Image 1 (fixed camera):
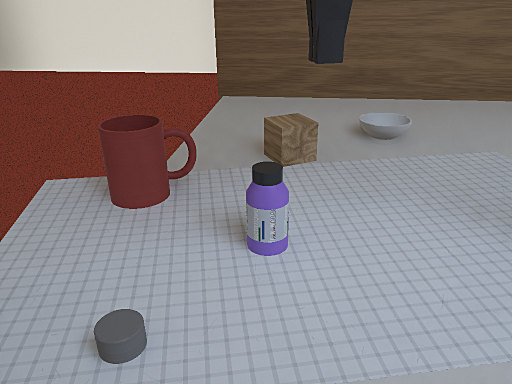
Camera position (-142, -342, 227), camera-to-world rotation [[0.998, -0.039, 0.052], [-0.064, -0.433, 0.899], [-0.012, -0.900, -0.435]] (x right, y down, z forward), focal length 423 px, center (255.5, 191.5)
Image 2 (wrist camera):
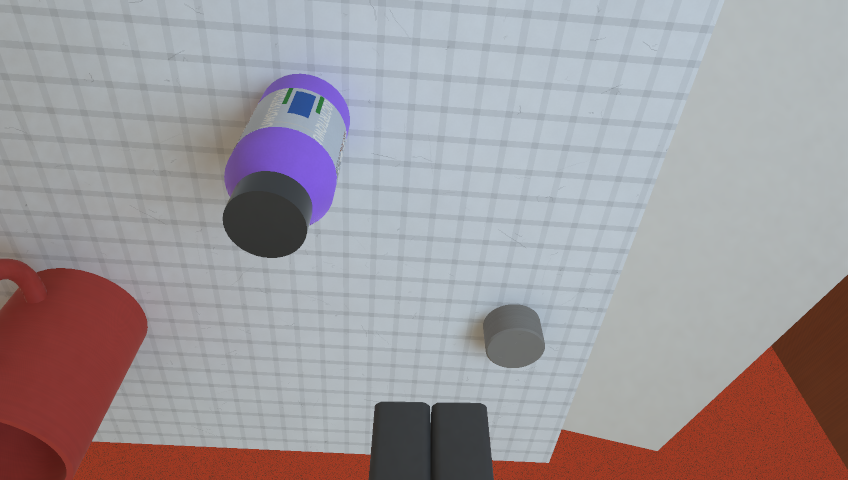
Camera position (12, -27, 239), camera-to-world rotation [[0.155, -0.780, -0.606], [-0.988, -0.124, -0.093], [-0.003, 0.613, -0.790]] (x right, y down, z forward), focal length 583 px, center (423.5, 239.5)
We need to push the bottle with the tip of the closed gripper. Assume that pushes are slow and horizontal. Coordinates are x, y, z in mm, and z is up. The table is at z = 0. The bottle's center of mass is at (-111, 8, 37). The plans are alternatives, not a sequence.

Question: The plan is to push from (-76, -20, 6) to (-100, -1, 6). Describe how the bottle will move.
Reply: It slides along, and stays upright.

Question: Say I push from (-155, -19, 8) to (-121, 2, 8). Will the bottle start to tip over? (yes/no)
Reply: no
